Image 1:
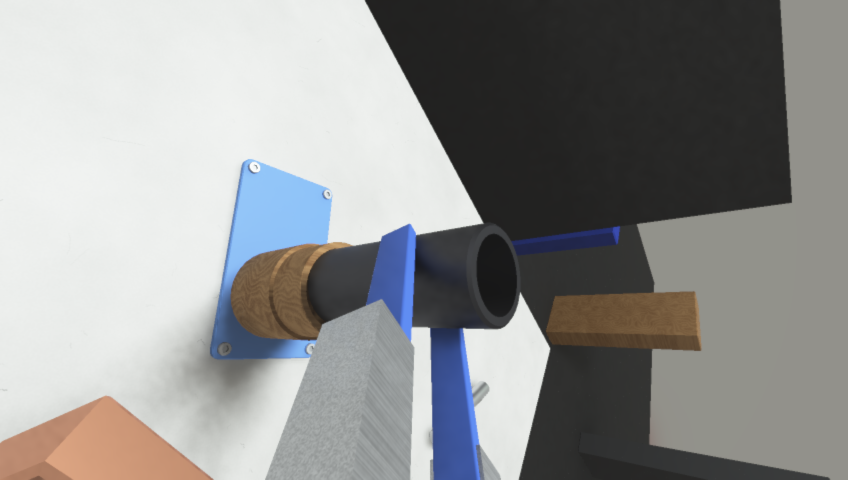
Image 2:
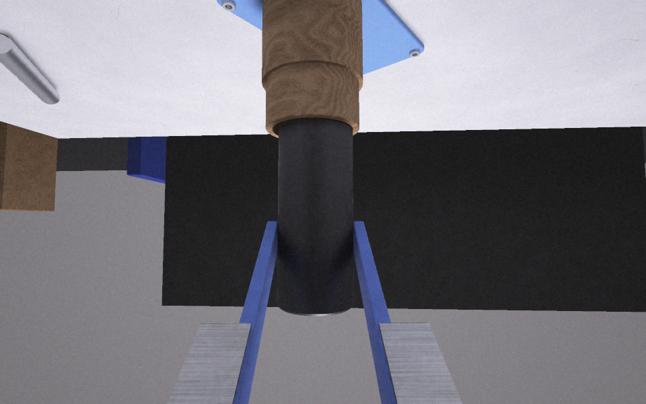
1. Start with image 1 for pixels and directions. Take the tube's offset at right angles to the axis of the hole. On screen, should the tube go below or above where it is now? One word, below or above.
below

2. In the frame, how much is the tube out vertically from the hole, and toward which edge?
1.3 mm, toward the top edge
